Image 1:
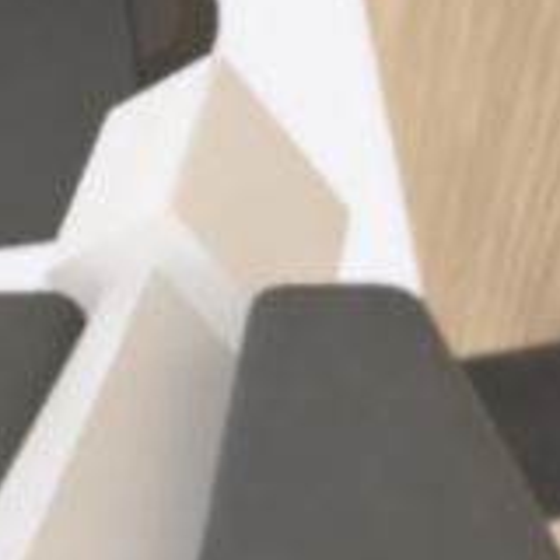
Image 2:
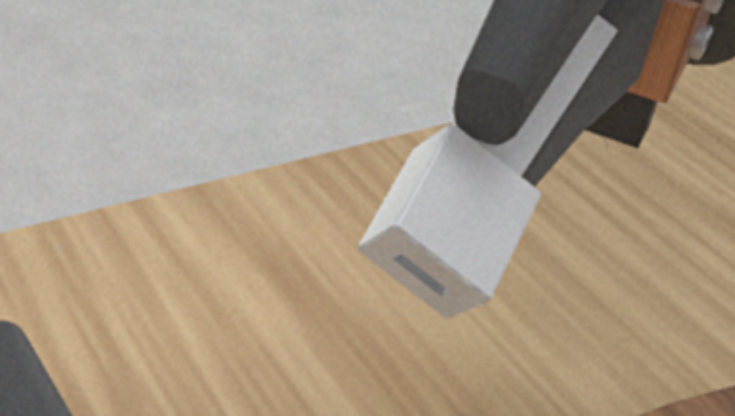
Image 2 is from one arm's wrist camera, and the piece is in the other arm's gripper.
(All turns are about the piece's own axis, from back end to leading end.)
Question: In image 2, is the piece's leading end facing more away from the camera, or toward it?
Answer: toward

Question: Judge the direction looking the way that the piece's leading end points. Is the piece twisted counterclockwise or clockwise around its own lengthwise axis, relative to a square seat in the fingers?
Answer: counterclockwise

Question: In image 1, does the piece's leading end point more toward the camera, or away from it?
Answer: away

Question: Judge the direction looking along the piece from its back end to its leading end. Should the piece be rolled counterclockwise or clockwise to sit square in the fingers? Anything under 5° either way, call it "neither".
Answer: clockwise

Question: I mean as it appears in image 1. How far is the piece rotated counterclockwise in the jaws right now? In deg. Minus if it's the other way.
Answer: +30.9

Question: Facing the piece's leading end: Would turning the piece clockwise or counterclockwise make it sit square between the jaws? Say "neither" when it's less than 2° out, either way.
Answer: counterclockwise
